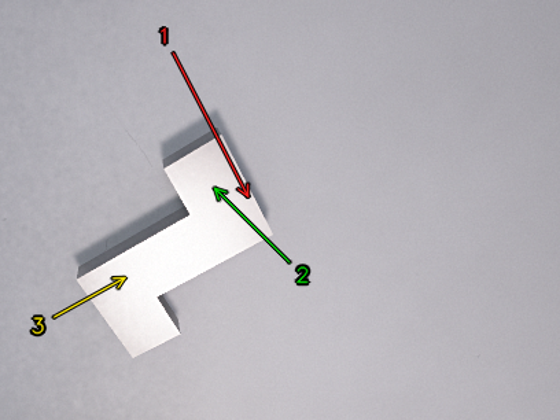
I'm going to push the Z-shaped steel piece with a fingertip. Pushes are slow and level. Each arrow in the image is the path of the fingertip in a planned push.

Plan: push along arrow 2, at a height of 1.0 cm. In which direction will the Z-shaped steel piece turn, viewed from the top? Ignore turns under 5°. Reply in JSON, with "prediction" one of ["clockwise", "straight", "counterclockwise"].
{"prediction": "counterclockwise"}
